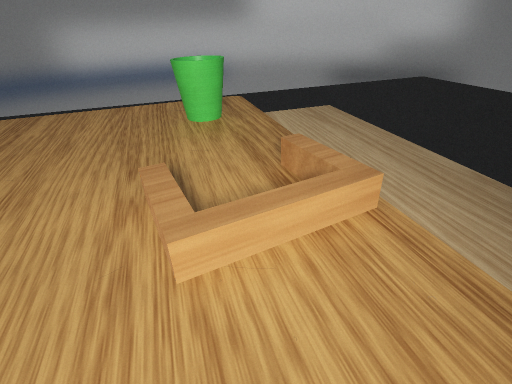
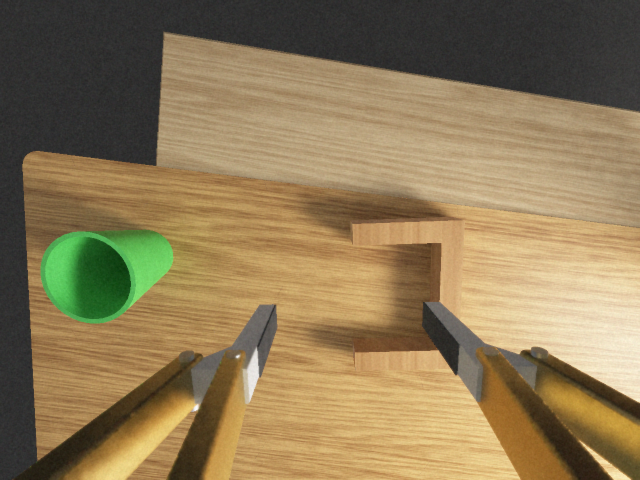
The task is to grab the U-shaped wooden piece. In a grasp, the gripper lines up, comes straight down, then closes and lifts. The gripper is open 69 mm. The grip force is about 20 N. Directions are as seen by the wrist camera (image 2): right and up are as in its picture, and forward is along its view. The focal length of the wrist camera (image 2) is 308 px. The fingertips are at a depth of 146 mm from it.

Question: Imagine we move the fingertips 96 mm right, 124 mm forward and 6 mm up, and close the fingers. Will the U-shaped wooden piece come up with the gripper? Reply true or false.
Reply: true

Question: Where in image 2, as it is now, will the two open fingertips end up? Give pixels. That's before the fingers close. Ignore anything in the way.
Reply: (405, 274) and (485, 273)

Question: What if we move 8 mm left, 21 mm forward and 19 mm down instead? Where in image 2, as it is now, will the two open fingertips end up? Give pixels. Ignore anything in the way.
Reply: (268, 340) and (395, 338)

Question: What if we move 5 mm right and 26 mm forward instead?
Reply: (291, 304) and (415, 302)

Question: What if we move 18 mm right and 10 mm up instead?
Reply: (314, 295) and (460, 292)

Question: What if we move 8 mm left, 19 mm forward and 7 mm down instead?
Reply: (266, 320) and (395, 319)

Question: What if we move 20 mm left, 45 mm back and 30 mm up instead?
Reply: (197, 260) and (406, 256)

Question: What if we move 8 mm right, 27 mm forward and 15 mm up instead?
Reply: (297, 277) and (419, 275)

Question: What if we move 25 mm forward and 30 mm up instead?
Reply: (283, 250) and (407, 248)

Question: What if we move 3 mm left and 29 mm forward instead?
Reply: (279, 303) and (400, 301)
